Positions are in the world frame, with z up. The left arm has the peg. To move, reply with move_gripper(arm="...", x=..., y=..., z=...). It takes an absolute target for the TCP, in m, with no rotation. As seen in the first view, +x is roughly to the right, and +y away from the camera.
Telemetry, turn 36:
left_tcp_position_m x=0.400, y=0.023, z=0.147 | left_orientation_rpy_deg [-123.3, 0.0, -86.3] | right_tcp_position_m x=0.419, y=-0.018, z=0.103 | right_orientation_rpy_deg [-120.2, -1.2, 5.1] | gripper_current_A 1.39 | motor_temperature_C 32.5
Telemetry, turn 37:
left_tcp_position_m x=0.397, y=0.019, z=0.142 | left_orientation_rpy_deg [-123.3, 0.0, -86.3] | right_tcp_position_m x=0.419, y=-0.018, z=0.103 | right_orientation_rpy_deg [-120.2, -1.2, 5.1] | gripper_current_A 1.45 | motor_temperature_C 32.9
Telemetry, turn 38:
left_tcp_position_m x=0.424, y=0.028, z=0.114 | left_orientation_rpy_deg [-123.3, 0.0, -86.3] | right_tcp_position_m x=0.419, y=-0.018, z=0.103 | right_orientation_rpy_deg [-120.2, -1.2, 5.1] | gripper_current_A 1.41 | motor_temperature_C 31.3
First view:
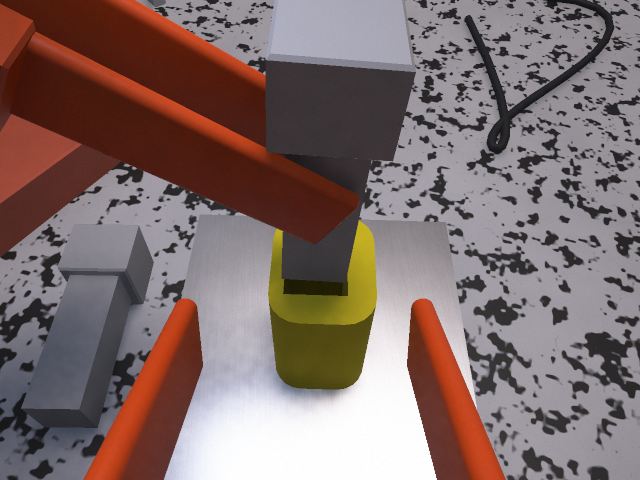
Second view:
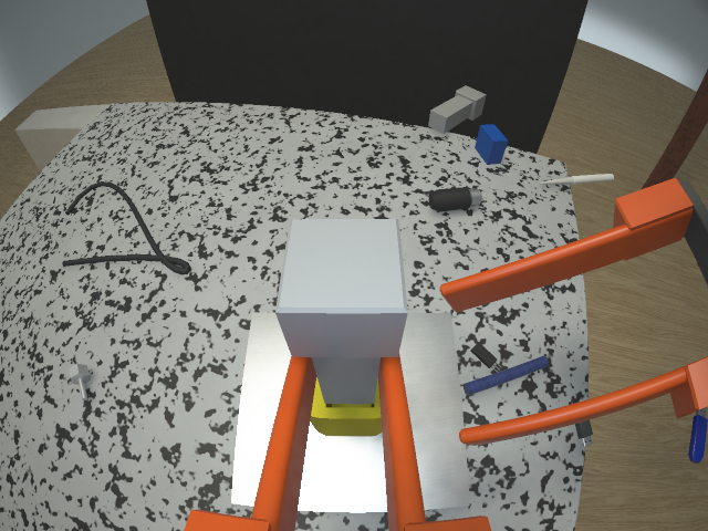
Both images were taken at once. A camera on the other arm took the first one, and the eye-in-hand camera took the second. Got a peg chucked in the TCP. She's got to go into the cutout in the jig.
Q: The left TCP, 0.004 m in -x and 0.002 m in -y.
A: move_gripper(arm="left", x=0.420, y=0.026, z=0.114)

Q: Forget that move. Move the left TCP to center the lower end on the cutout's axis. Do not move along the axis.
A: move_gripper(arm="left", x=0.425, y=0.028, z=0.114)

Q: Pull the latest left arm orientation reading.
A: [-123.3, 0.0, -86.3]
